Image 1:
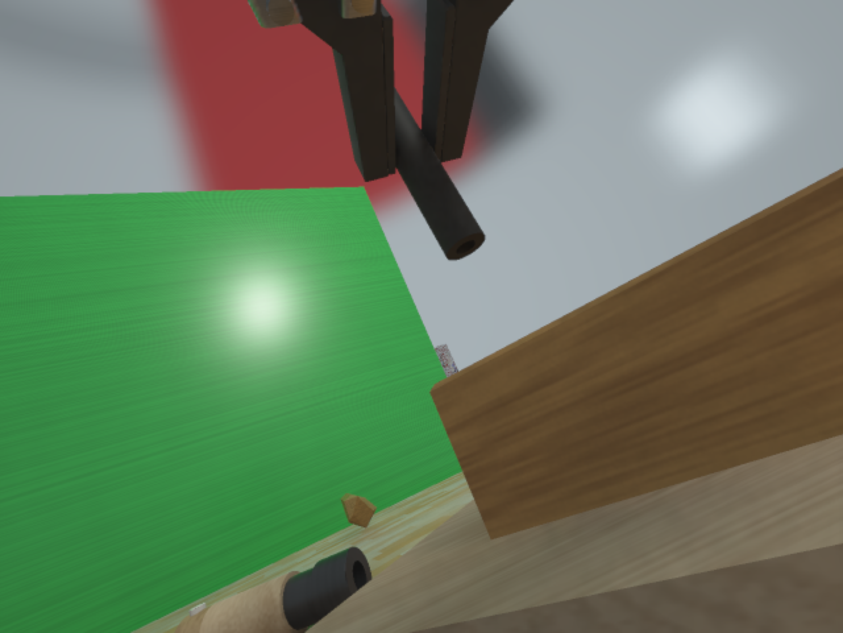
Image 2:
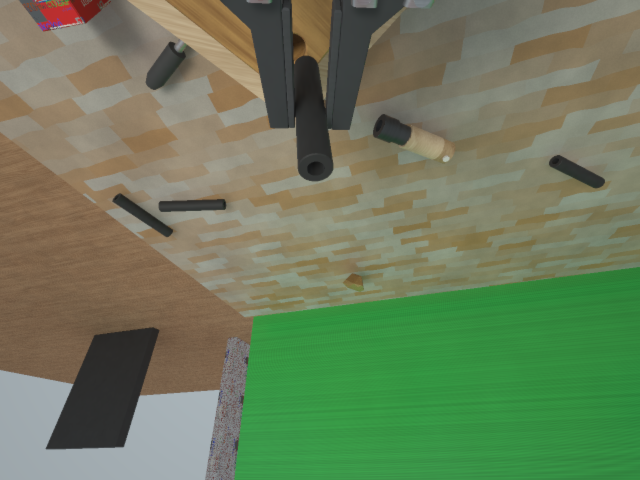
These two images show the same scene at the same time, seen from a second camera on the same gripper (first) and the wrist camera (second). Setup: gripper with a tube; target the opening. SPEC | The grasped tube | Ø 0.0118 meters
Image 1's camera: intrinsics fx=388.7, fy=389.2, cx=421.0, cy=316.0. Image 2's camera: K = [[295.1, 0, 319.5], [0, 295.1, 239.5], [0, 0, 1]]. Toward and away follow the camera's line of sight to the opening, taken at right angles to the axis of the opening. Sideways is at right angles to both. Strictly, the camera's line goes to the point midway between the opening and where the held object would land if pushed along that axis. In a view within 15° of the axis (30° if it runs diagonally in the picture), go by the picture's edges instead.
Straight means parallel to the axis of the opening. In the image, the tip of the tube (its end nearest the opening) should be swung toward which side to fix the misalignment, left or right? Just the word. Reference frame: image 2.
right
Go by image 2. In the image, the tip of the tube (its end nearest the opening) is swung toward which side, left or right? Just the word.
left
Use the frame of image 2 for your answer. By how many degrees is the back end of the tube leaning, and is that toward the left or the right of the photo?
3°, toward the right.
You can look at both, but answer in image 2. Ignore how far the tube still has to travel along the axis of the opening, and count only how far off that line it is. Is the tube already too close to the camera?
Yes
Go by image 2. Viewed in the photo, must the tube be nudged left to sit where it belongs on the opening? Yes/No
Yes
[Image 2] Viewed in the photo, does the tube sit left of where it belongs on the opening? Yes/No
No
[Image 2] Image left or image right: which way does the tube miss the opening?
Image right
